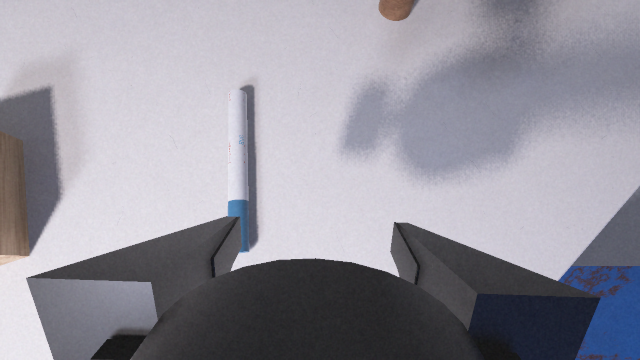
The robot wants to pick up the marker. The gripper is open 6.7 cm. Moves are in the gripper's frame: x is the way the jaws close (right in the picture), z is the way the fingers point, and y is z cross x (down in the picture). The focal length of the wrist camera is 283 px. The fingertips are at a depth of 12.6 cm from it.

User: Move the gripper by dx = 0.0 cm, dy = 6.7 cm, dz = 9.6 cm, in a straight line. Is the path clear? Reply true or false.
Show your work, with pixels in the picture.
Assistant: Path of the gripper's tip: (316, 234) to (316, 249)
Height above the table: 10.6 cm to -1.1 cm
After 10.2 cm, a finger hits the table at (272, 254).
Answer: false

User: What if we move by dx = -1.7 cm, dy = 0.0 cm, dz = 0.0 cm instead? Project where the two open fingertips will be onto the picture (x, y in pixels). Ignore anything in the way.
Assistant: (203, 230) and (354, 235)

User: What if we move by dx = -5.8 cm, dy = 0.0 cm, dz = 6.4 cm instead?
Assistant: (179, 181) and (281, 184)
